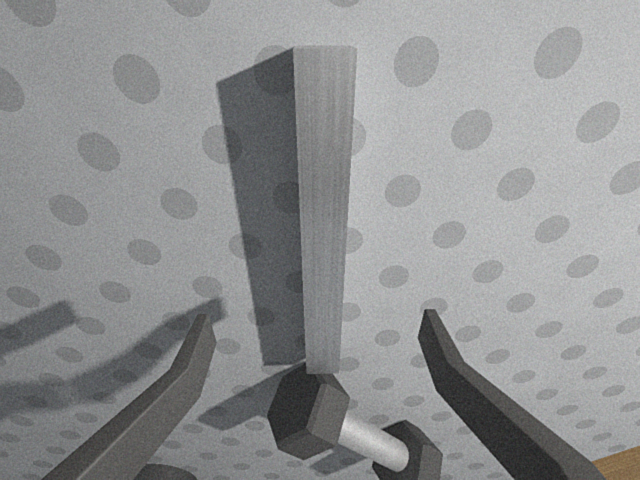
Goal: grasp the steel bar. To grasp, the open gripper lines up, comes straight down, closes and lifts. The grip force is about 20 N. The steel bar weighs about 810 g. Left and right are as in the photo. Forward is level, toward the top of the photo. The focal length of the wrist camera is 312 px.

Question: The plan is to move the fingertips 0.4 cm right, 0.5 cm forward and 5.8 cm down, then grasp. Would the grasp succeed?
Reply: Yes
